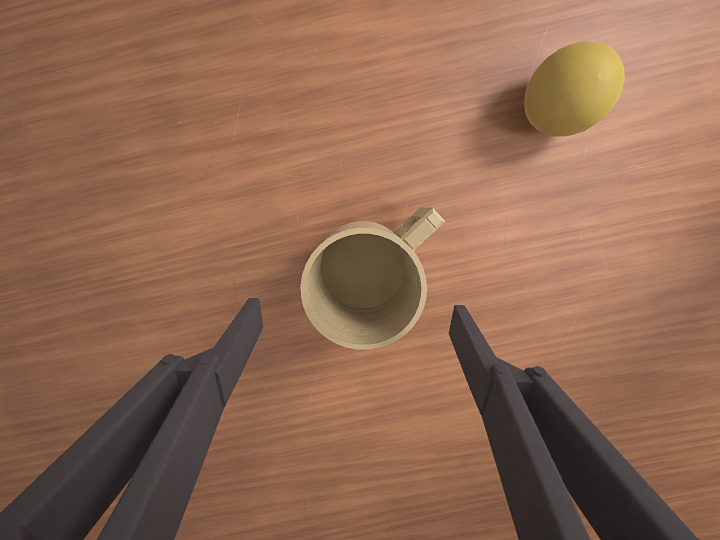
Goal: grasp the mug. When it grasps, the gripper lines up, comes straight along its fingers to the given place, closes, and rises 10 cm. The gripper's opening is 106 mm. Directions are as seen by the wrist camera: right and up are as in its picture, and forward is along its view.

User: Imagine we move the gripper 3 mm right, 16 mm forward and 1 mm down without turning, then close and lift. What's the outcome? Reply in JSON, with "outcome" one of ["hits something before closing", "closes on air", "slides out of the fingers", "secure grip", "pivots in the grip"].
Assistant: {"outcome": "closes on air"}

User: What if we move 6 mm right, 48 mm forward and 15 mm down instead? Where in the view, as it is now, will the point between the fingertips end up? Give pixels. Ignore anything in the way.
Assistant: (365, 327)

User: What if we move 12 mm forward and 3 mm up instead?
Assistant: (356, 309)

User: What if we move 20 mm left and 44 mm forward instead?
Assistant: (327, 307)

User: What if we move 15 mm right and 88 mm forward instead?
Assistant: (375, 300)
